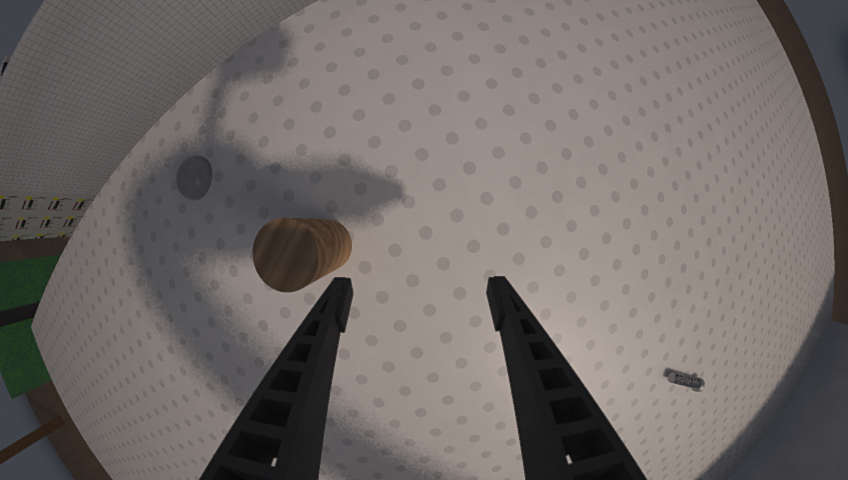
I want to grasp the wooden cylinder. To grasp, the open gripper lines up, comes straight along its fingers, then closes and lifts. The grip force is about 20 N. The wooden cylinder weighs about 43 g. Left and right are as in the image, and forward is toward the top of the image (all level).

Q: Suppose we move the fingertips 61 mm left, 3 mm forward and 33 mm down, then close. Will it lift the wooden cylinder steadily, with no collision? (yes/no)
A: yes
